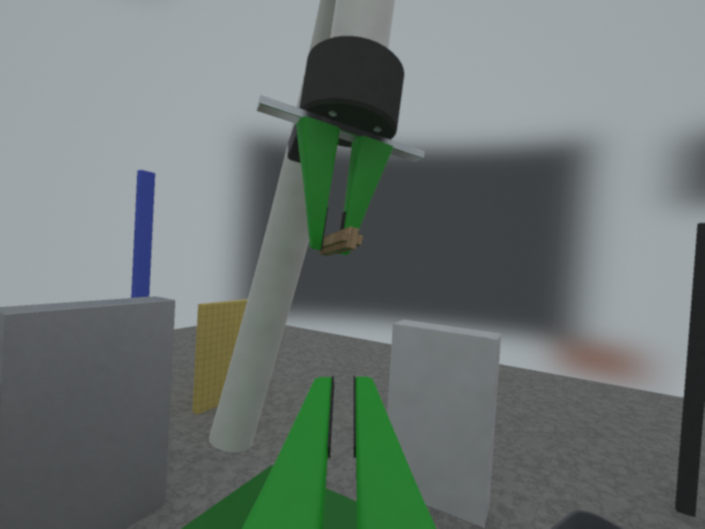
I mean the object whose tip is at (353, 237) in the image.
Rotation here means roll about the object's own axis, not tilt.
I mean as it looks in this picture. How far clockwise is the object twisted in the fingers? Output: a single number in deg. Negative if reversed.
5
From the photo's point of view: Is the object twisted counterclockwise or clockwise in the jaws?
Clockwise
